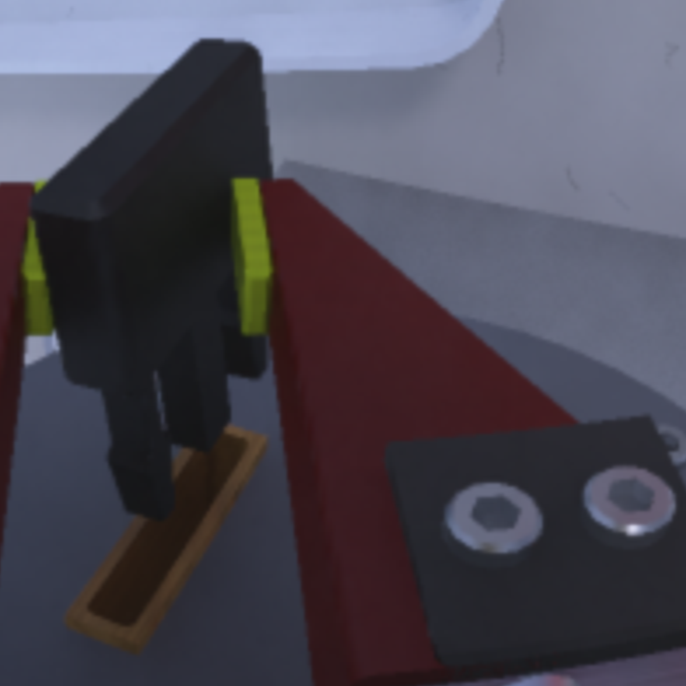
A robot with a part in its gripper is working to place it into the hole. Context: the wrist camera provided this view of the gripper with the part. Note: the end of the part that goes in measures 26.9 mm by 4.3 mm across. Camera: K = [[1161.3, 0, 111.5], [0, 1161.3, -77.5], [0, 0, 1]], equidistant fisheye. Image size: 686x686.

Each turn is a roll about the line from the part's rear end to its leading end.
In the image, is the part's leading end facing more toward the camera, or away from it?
Away

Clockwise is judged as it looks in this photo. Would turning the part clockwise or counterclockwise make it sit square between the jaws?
Counterclockwise

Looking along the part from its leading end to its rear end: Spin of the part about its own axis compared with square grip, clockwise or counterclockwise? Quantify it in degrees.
28.1° counterclockwise
